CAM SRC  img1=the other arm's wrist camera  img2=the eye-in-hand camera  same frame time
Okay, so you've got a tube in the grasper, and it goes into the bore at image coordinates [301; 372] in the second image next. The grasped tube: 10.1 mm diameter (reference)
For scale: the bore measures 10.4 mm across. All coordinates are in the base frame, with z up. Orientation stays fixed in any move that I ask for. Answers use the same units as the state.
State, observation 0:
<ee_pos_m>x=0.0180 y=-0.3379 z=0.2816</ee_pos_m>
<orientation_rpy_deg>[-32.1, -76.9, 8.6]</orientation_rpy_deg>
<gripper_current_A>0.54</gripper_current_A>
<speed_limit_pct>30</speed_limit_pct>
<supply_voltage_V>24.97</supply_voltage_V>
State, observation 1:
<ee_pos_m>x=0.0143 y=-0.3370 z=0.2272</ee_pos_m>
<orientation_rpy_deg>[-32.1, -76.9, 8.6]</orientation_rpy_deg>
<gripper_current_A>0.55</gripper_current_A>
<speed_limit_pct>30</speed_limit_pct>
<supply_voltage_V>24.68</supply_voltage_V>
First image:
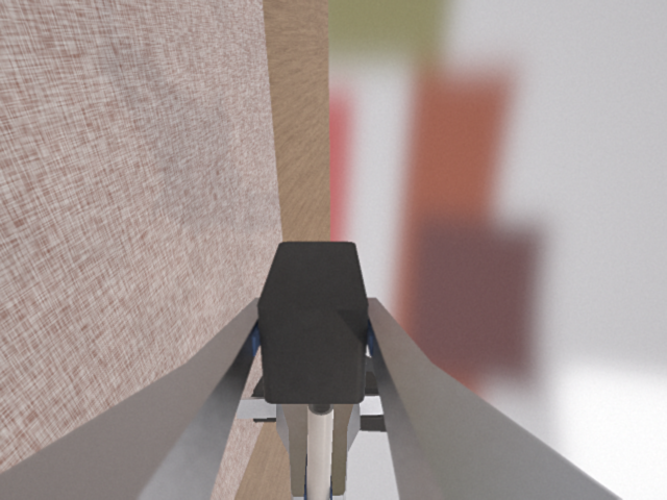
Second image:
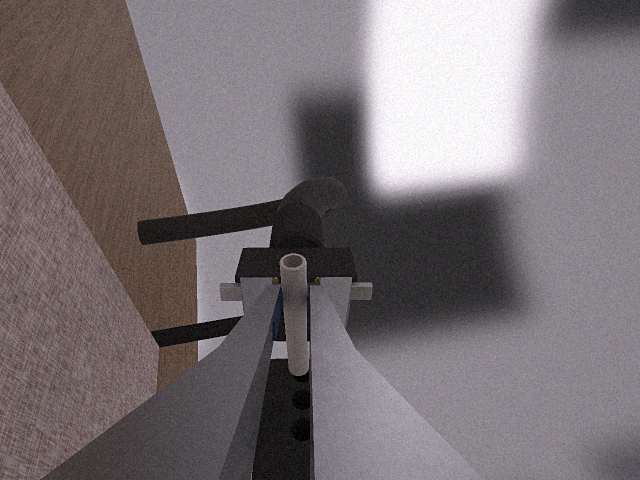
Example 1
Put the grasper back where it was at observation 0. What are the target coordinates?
x=0.0180 y=-0.3379 z=0.2816
